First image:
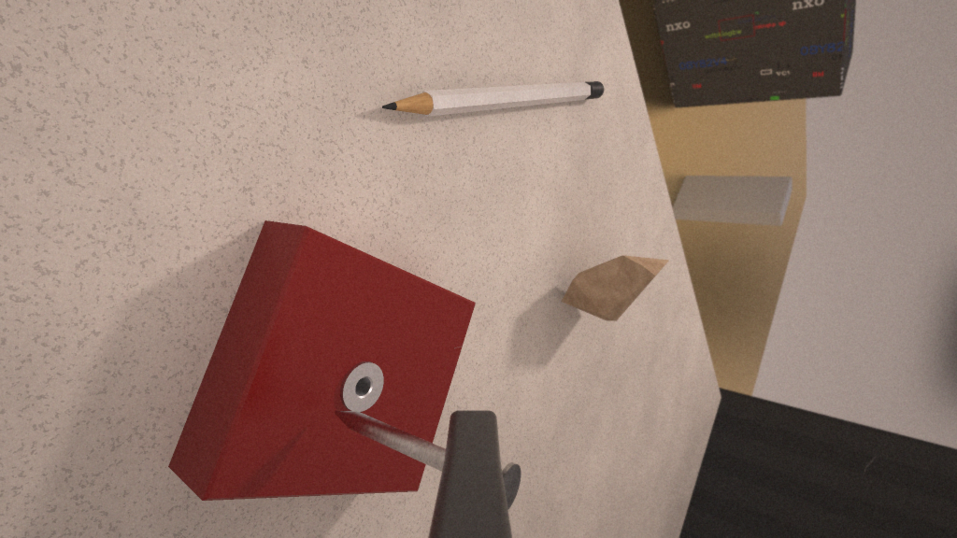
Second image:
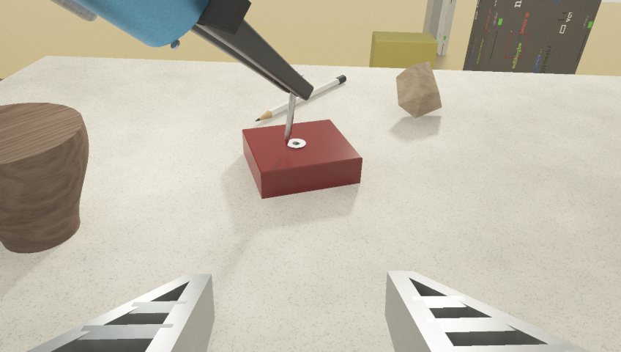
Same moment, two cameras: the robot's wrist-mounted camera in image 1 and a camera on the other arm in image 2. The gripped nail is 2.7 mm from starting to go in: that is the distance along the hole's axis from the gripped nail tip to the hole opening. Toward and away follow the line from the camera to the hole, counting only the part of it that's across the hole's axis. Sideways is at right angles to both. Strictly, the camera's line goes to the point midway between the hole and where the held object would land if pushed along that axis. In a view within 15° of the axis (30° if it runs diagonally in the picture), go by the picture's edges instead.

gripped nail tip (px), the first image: (335, 412)
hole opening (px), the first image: (364, 387)
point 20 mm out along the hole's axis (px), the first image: (410, 408)
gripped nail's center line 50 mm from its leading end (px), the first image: (492, 481)
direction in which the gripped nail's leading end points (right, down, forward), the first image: [-0.84, -0.16, 0.52]
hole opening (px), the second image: (296, 143)
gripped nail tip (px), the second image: (286, 145)
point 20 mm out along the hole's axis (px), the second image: (296, 118)
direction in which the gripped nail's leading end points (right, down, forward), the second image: [-0.15, 0.86, 0.50]
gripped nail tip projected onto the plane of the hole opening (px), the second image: (286, 149)
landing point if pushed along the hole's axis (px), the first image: (329, 408)
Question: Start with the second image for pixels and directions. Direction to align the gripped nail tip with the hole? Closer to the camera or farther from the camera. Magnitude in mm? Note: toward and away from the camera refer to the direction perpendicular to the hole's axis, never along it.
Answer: farther, 9.7 mm
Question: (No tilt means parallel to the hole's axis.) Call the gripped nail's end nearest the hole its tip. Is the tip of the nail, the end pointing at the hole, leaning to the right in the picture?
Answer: No
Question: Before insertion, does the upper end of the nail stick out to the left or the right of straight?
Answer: right
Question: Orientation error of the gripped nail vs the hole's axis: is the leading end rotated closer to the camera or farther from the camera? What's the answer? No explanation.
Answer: closer
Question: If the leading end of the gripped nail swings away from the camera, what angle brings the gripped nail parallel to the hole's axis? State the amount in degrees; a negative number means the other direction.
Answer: 3
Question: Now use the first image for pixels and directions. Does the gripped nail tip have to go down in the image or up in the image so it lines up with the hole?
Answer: up
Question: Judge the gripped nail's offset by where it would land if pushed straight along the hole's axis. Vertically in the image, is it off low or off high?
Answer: Low
